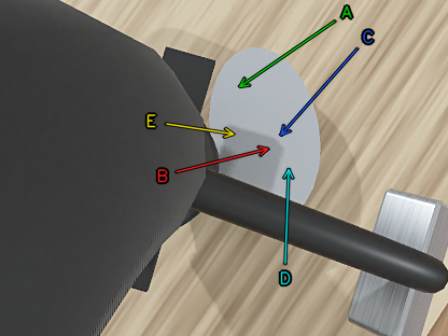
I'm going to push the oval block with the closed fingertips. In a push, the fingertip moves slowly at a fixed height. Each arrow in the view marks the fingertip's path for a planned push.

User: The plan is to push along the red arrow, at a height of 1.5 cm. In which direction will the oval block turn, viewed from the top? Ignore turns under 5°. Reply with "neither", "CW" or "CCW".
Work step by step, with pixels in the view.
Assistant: The push goes from [176, 171] to [267, 149].
In the view, it goes mostly right.
The center of mass is at [263, 135].
The push's line passes below the center of mass.
Pushing right, below the center of mass, turns it counterclockwise.
Answer: CCW
